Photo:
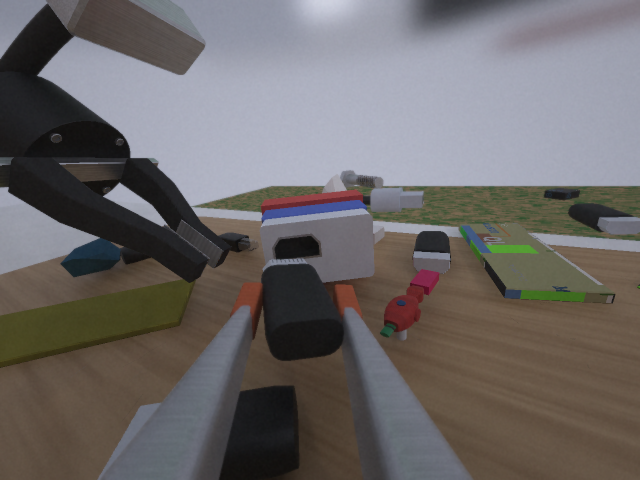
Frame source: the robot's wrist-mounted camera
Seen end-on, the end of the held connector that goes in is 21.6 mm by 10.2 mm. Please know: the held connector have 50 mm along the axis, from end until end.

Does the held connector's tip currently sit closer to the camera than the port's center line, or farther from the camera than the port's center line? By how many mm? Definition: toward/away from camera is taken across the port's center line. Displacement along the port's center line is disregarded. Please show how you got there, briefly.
Tip at [286, 269], port at [296, 247]
Gap along the axis ≈ 13.0 mm
Pushed straight in, it lands at [287, 258]
Its miss has a component of 11.0 px farther from the camera
Scale that way ≈ 1.84 px/mm
Offset = 11.0 / 1.84 = 6.0 mm
Answer: Farther, 6.0 mm

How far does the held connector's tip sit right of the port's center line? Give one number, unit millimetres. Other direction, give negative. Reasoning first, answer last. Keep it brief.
Tip at [286, 269], port at [296, 247]
Gap along the axis ≈ 13.0 mm
Pushed straight in, it lands at [287, 258]
Its miss has a component of 8.5 px left
Scale that way ≈ 1.99 px/mm
Offset = 8.5 / 1.99 = 4.3 mm
Answer: -4.3

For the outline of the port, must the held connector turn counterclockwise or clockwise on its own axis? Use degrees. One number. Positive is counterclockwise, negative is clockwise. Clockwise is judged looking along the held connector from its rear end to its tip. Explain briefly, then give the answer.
Across its tip, its midline runs from [262, 270] to [309, 268]
Matched to the port, that would run from [262, 273] to [309, 264]
So it's rolled about 9° clockwise
Answer: 9

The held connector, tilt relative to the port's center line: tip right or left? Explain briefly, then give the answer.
Tip at [286, 269]
50 mm back along its center line: [307, 339]
If it were straight, that would be at [279, 344]
The difference has a component of 28.2 px right
At about 3.5 px/mm, that's 28.2 / 3.5 = 8.1 mm
Its rear end leans asin(8.1 / 50) = 9° that way, so its tip points left
Answer: Left

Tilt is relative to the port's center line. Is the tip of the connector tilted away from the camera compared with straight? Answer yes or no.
yes
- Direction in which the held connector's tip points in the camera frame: [-0.24, -0.31, 0.92]
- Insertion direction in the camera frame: [-0.08, -0.33, 0.94]
